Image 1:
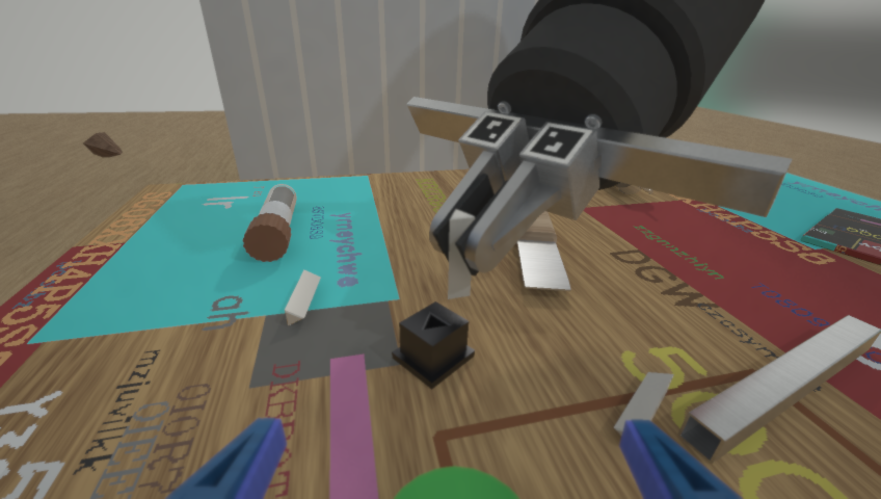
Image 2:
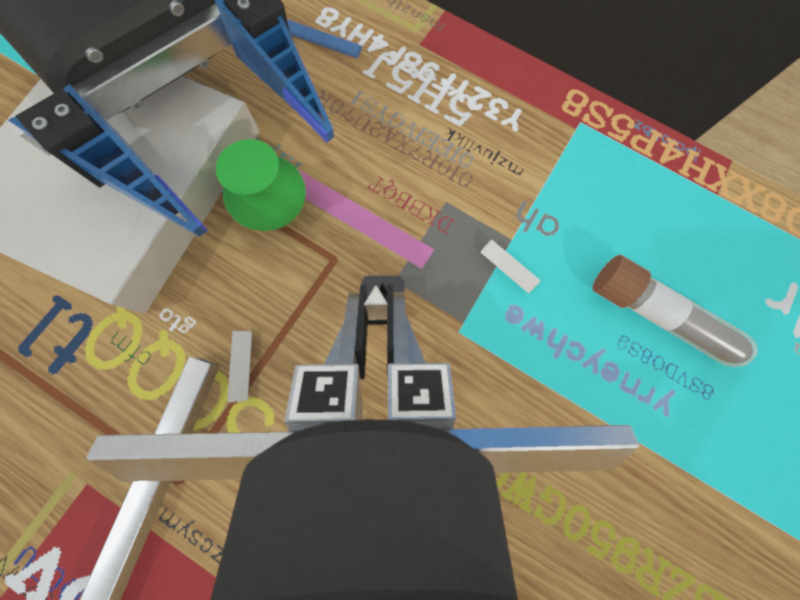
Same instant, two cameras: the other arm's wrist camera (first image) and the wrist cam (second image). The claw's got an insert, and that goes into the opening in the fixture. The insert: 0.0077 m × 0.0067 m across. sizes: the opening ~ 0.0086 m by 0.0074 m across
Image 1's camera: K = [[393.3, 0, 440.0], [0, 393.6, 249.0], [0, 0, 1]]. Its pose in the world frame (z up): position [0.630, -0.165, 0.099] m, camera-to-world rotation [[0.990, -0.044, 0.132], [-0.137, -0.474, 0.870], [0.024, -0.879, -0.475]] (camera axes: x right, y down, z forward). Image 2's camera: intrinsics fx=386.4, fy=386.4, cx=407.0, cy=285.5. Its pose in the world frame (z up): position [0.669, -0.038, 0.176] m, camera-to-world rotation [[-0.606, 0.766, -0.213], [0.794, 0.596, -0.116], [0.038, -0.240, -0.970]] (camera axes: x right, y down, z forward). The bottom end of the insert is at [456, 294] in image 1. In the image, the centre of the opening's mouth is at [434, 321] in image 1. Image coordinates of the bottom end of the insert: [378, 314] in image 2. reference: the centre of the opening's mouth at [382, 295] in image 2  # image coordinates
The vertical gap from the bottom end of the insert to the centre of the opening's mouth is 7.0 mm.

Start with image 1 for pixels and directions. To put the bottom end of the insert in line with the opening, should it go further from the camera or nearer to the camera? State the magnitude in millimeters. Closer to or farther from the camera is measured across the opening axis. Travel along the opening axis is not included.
6.2 mm nearer
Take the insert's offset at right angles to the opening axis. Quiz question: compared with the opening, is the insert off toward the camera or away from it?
Away from it
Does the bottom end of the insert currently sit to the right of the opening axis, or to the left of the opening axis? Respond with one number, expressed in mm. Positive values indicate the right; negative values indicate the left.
7.2
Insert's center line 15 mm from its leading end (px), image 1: [458, 256]
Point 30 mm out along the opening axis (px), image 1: [435, 241]
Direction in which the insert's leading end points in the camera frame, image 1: [-0.01, 0.87, 0.49]
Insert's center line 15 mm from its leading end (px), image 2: [377, 306]
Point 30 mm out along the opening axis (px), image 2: [380, 276]
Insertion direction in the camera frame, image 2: [-0.04, 0.24, 0.97]
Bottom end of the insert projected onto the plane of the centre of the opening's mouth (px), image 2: [379, 317]
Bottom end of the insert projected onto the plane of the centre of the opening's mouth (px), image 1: [455, 311]
